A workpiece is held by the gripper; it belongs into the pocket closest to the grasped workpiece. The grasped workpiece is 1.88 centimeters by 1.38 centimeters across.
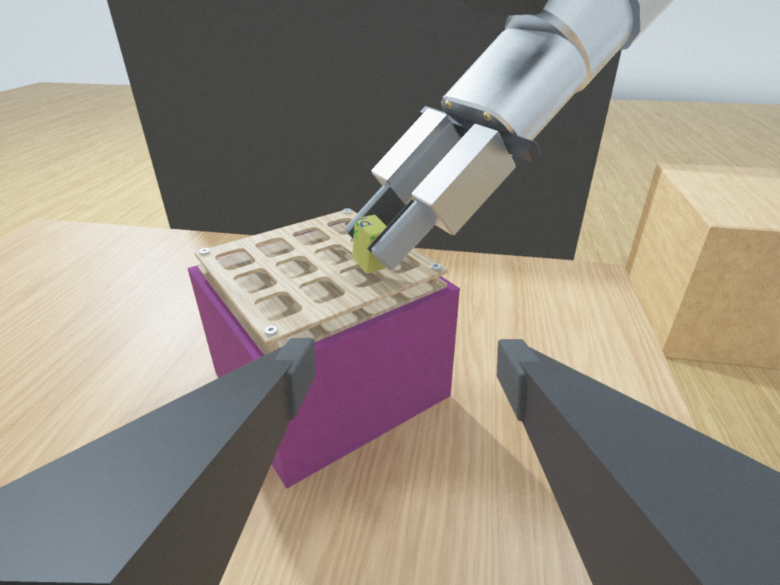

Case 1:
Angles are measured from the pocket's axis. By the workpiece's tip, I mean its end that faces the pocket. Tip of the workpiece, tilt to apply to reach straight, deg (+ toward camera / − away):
7°
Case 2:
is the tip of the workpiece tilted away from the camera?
yes
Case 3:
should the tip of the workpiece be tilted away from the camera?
no
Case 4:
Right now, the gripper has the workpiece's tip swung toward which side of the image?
Left
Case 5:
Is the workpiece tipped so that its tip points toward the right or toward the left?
Its tip points toward the left.
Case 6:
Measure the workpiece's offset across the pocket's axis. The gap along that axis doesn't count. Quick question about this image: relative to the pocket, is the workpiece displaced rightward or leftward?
It's displaced rightward.
